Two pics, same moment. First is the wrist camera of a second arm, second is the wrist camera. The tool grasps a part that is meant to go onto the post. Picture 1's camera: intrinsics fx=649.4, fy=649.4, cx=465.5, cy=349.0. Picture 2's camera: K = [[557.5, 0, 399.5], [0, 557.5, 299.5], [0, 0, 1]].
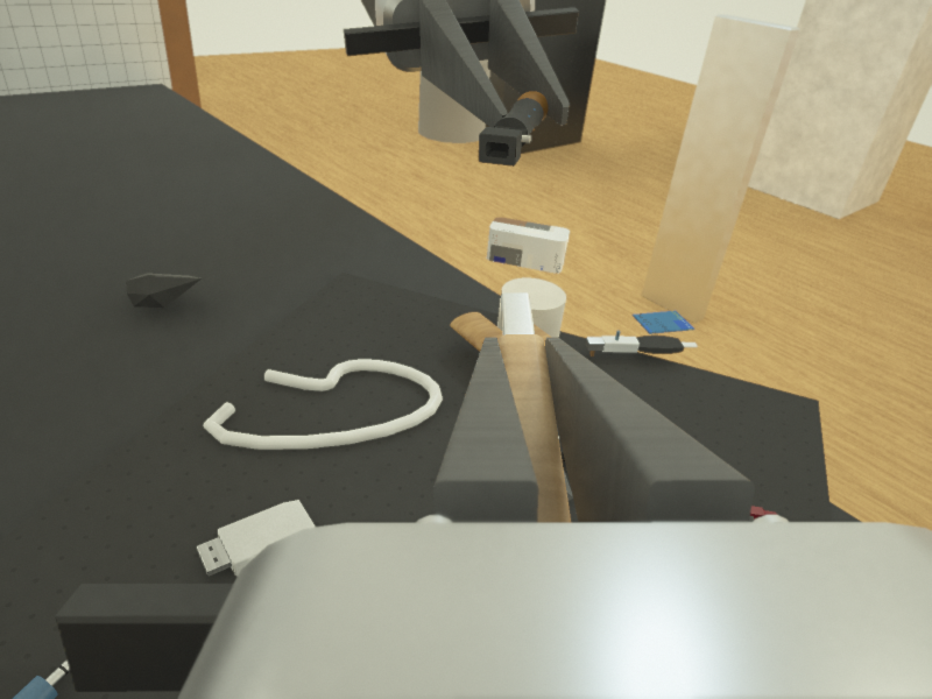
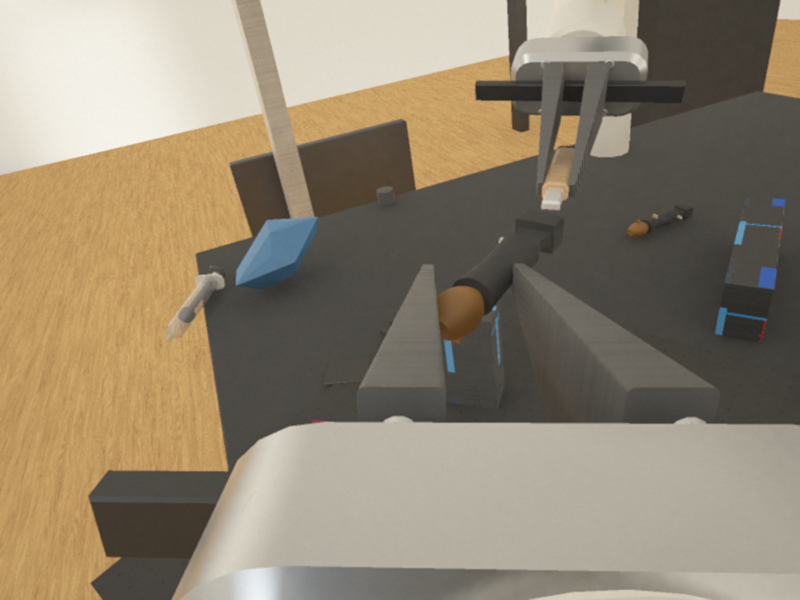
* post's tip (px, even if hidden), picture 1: (514, 297)
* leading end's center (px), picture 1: (497, 150)
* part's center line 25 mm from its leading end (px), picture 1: (513, 129)
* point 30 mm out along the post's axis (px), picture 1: (509, 240)
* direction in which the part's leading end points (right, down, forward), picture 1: [-0.29, 0.54, -0.79]
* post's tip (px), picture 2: (550, 206)
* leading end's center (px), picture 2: (544, 226)
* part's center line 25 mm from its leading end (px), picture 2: (510, 259)
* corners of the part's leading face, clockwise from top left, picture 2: (526, 208), (564, 215), (562, 243), (525, 235)
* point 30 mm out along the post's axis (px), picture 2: (543, 230)
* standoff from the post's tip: 64 mm
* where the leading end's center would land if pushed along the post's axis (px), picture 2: (560, 173)
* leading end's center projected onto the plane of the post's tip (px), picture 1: (506, 251)

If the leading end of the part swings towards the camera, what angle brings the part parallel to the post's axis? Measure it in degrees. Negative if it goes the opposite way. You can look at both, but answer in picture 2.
-9

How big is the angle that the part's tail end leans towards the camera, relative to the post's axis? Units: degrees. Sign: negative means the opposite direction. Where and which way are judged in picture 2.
-9

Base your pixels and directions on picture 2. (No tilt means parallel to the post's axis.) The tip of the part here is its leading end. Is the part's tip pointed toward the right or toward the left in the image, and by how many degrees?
Toward the right, 15°

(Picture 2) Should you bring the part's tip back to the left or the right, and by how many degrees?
The left, 15°

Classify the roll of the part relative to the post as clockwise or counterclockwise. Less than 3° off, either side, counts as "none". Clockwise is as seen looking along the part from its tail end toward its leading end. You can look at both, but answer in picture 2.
none

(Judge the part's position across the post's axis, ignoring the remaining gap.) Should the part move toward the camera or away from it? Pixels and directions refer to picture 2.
away

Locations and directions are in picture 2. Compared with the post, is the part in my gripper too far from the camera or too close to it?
It's too close to the camera.

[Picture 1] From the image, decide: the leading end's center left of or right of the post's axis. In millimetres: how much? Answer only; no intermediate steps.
1 mm left

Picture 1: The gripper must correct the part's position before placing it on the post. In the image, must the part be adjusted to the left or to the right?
To the right
